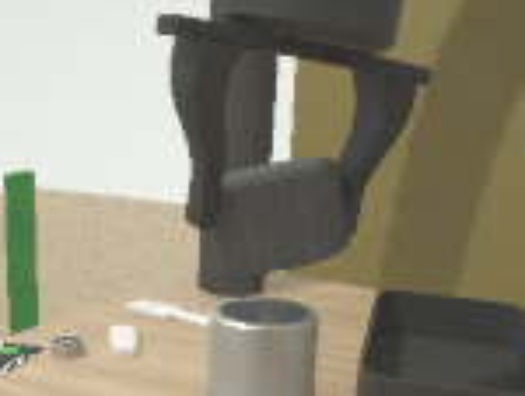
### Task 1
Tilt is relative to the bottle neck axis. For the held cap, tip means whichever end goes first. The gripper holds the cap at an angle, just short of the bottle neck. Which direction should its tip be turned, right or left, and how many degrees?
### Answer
Left, 14 degrees
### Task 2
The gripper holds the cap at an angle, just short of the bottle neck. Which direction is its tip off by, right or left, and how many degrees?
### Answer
Right, 14 degrees
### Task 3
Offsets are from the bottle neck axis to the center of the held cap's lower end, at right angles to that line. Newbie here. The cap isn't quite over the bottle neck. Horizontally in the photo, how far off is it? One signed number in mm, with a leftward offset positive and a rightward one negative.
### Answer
-5.5 mm
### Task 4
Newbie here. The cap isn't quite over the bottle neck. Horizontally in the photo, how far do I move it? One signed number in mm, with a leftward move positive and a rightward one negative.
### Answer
+5.5 mm
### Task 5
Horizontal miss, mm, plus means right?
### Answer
5.5 mm
